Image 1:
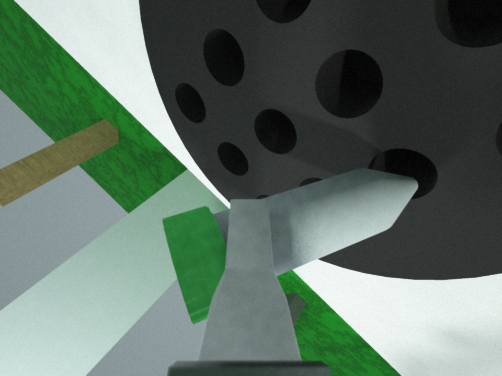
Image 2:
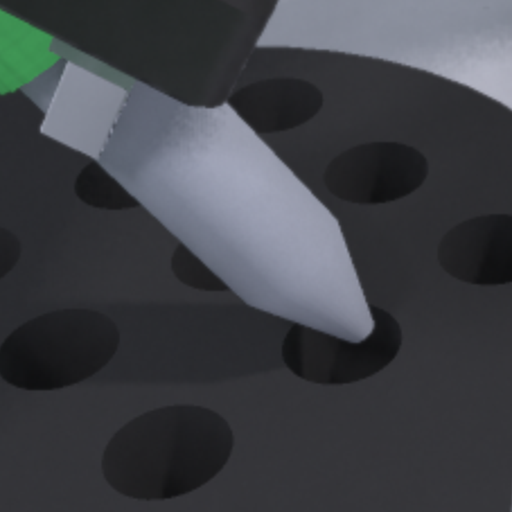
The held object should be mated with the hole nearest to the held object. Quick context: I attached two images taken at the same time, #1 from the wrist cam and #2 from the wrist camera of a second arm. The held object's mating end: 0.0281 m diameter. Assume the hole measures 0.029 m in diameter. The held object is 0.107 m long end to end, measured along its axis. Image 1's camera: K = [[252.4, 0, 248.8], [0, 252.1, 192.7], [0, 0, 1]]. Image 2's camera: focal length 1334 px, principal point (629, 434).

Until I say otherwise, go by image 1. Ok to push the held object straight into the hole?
Not yet. Tilt the held object's rear end 30.5 degrees right and 6.1 degrees farther from the camera, pivoting on its tip. Move the held object 5.4 mm left and 0.7 mm closer to the camera. Then slide it straight in.
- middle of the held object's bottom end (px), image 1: (410, 184)
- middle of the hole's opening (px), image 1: (399, 175)
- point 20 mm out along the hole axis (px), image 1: (388, 201)
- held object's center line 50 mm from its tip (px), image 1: (319, 217)
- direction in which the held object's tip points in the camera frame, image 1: [0.91, -0.27, 0.30]
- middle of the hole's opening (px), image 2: (342, 342)
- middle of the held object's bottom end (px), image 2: (362, 331)
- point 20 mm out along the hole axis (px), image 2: (326, 279)
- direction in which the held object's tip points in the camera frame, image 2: [0.53, 0.61, 0.59]
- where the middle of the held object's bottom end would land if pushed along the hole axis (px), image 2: (364, 342)
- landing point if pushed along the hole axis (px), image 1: (412, 180)
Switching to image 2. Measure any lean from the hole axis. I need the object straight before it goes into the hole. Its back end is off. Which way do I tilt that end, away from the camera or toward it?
Toward the camera.
